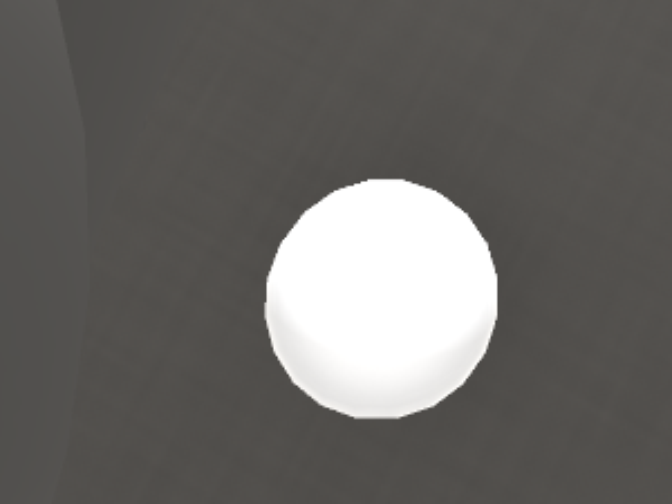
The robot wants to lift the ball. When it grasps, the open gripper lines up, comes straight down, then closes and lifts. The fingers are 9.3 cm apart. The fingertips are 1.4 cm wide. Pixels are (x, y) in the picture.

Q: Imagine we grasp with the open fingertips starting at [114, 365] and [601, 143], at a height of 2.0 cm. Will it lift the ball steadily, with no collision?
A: Yes.
